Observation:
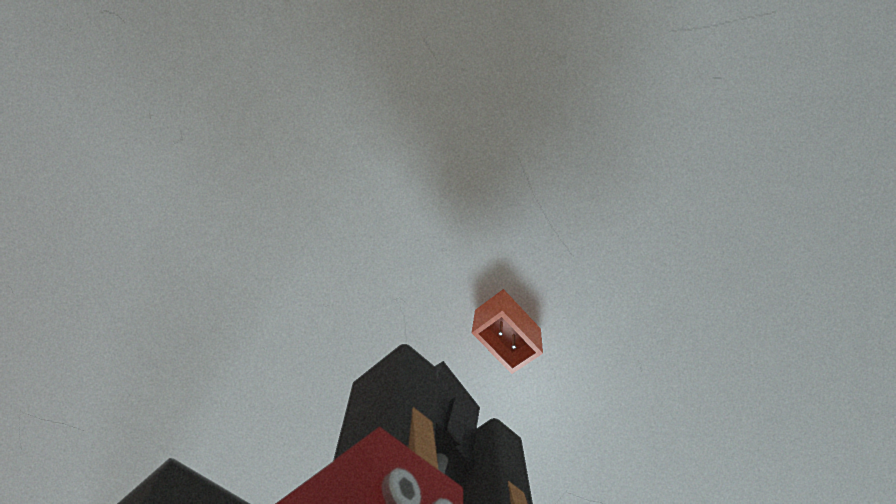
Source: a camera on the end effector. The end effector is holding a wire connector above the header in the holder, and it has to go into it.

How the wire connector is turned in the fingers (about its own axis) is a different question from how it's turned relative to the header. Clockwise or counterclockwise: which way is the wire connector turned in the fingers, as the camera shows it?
clockwise
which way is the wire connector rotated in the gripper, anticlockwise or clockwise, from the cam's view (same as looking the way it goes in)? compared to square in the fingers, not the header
clockwise
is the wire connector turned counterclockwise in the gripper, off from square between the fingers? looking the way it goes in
no
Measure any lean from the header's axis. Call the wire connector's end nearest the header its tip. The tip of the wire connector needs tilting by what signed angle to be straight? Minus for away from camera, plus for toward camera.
+6°
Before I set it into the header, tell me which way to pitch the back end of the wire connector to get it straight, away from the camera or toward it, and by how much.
Away from the camera by 6°
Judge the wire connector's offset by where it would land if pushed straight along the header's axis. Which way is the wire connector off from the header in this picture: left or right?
left
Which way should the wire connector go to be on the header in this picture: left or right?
right
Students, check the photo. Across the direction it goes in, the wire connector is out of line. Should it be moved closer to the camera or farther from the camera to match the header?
Farther
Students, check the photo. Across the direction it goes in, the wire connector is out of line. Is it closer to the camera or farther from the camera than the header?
Closer
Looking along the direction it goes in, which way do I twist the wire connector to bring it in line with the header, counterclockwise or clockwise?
Twist it 5° counterclockwise.
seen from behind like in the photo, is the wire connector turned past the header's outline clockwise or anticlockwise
clockwise
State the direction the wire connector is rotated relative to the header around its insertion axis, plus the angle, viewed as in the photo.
clockwise, 5°
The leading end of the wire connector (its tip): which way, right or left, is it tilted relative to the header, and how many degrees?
Right, 2°
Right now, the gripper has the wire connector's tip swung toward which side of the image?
Right
